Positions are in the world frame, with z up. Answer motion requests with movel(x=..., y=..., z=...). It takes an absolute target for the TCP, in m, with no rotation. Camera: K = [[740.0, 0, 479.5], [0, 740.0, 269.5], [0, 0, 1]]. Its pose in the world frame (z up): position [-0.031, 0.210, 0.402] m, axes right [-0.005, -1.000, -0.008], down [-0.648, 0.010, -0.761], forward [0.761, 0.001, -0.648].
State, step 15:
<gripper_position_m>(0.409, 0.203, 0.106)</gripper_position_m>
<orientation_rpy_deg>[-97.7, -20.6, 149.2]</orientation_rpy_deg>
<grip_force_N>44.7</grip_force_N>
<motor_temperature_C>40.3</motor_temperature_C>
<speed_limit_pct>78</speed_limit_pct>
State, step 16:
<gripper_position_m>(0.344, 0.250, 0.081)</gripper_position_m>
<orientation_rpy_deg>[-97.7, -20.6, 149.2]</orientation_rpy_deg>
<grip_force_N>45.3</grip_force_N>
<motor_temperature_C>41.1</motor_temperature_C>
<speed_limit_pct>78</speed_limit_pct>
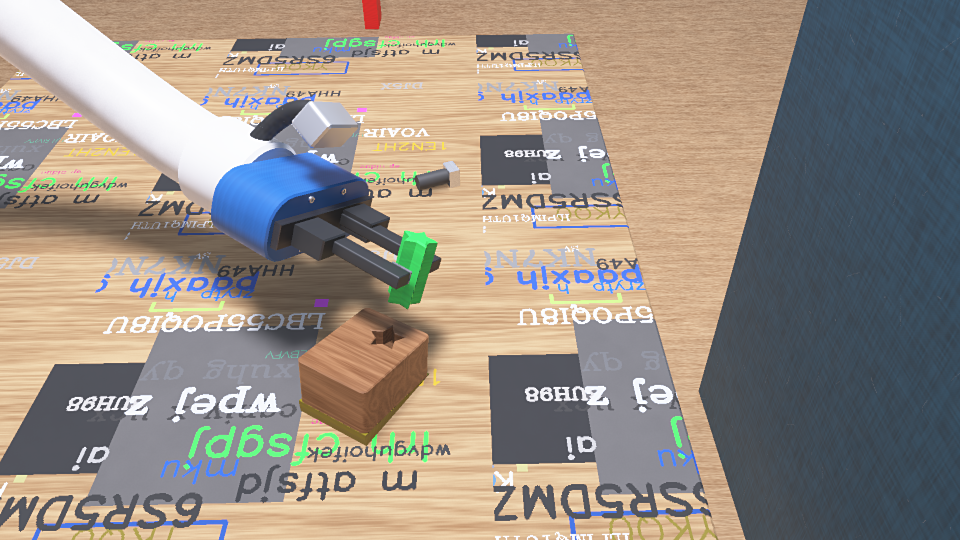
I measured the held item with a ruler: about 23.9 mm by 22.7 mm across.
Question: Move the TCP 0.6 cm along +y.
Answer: movel(x=0.344, y=0.256, z=0.081)

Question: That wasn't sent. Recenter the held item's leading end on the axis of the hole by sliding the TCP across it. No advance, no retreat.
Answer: movel(x=0.331, y=0.259, z=0.083)

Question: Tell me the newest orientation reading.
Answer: [-97.7, -20.6, 149.2]
